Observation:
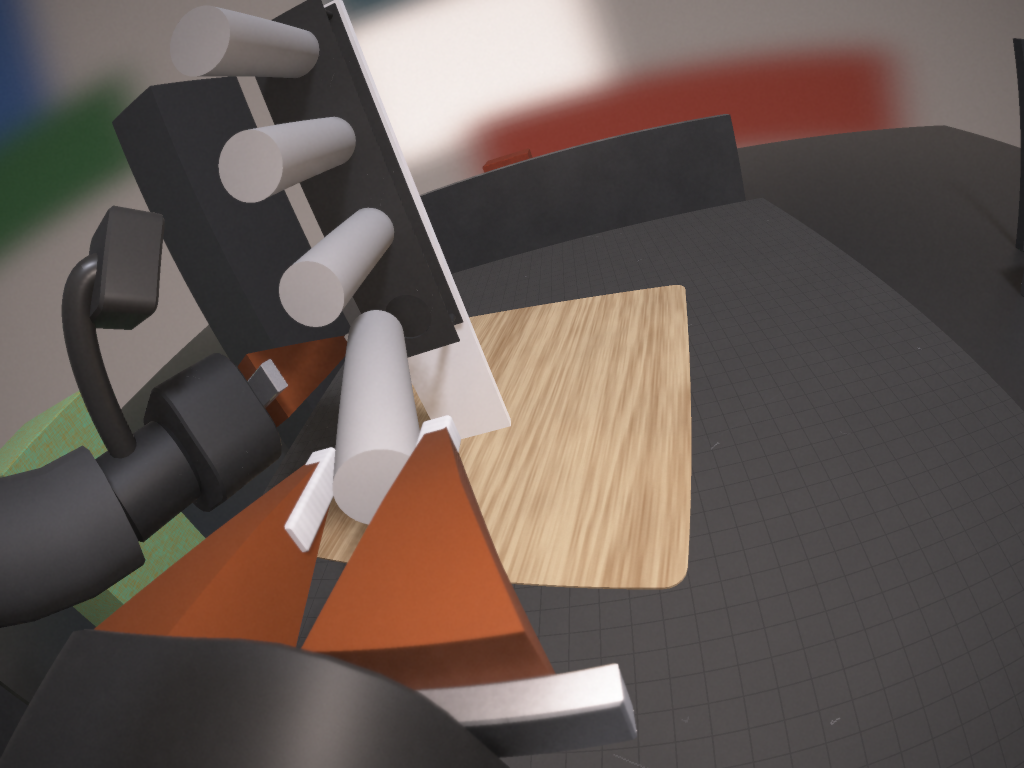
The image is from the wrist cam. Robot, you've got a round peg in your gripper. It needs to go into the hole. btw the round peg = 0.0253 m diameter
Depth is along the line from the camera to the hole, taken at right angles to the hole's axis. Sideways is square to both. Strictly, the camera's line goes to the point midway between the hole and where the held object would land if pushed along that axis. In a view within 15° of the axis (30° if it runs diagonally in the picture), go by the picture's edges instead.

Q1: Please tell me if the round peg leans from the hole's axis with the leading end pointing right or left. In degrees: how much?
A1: 10.0° left

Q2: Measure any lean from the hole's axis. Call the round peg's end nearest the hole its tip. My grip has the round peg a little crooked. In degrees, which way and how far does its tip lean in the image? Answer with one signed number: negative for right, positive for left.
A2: 10.0°

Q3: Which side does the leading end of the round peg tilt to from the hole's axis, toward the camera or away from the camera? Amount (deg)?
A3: 11.3° away

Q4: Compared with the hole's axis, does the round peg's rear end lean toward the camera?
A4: Yes

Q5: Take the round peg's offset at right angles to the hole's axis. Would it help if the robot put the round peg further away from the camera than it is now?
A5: Yes

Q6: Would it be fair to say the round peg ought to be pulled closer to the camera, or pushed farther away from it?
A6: pushed
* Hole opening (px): (407, 317)
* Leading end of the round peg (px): (376, 336)
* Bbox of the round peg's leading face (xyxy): [348, 310, 403, 362]
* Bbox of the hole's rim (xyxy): [384, 294, 431, 338]
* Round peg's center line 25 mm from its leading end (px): (376, 359)
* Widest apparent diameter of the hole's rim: 47 px
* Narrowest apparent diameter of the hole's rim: 42 px
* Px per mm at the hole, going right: 1.8
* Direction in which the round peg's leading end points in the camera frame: [-0.26, -0.45, 0.86]
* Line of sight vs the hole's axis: 27.0°
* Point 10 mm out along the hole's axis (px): (404, 325)
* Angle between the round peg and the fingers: 15.7°
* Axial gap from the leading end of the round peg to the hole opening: 45.1 mm
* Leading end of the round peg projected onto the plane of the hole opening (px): (395, 298)
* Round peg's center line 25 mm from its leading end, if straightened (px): (362, 365)
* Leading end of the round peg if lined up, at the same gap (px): (390, 358)
